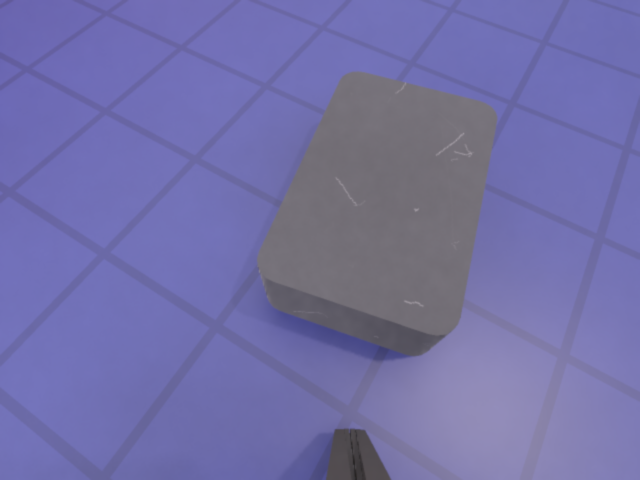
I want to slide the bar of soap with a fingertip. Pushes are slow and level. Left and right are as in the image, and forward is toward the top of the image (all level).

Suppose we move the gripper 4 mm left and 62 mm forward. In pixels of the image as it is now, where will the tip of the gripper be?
[331, 237]

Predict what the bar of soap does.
It slides, and turns clockwise by about 15° (seen from above).
